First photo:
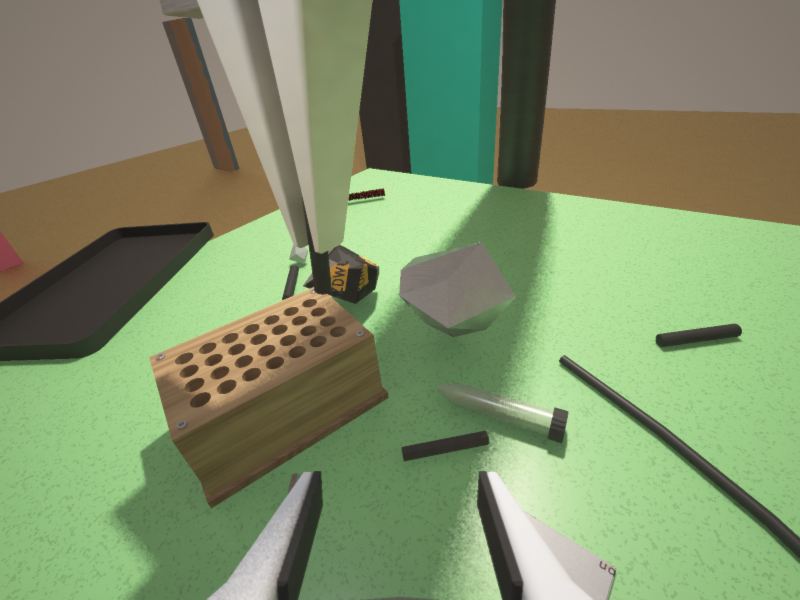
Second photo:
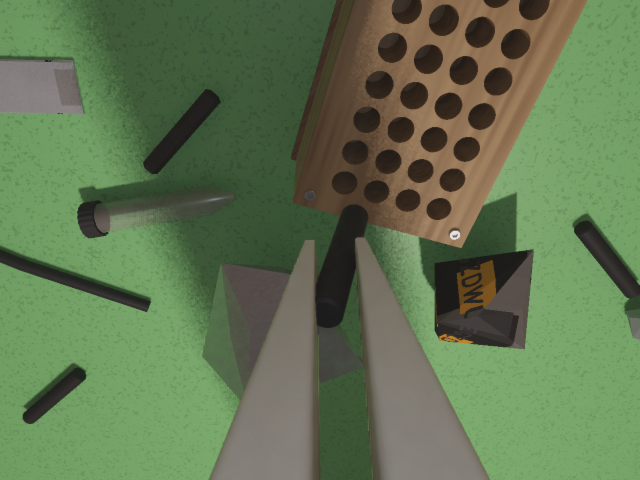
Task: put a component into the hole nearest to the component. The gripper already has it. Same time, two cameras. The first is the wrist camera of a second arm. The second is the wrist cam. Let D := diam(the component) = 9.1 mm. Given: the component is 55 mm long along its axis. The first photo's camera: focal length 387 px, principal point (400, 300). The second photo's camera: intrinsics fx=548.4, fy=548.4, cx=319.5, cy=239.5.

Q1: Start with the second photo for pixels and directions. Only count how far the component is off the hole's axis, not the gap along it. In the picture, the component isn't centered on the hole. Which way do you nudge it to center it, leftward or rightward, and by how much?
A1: Leftward, 2.4 mm

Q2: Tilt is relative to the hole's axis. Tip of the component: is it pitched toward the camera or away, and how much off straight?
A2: Away, 3°

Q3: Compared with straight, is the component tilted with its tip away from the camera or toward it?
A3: It's tilted with its tip away from the camera.

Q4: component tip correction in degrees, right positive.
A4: -11

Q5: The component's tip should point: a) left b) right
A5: a

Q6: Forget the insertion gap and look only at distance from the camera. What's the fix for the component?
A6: Move it away from the camera.
